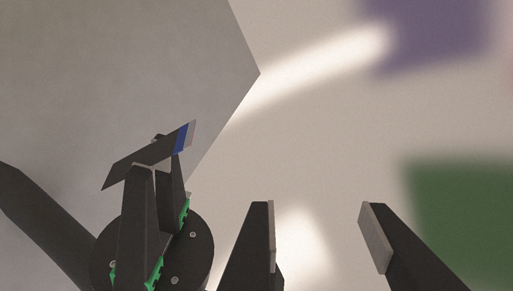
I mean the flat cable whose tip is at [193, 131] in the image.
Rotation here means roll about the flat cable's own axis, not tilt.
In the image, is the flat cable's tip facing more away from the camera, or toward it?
toward
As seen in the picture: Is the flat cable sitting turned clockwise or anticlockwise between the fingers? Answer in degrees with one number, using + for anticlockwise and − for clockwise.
+12
